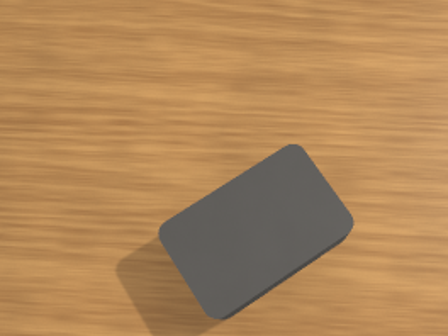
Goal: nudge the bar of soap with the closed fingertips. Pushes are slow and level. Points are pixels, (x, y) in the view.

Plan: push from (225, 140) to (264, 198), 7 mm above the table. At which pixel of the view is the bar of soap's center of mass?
(257, 232)

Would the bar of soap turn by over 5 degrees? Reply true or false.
true
